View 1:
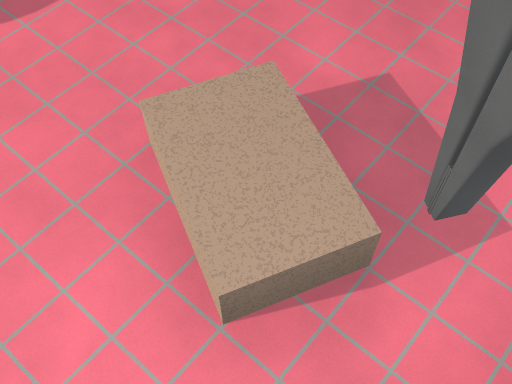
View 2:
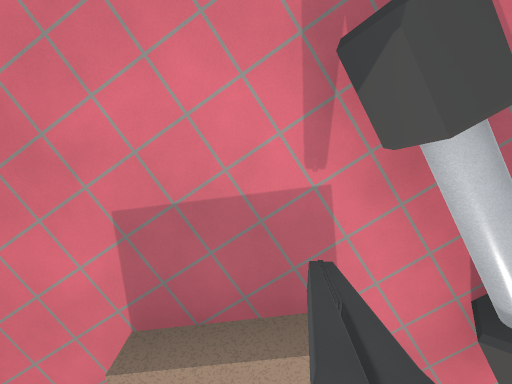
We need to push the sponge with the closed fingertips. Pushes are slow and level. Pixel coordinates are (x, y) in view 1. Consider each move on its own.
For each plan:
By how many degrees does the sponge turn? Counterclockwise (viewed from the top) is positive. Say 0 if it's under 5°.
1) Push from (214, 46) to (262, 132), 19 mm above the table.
-12
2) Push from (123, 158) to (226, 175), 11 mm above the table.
-10
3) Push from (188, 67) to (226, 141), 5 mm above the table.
0
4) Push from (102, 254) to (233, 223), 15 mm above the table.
15
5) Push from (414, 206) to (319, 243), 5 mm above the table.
-17
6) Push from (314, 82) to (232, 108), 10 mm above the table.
22
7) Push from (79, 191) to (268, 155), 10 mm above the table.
-34
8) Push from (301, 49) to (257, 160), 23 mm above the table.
14
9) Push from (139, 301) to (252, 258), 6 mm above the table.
20
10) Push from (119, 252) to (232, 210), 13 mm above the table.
7
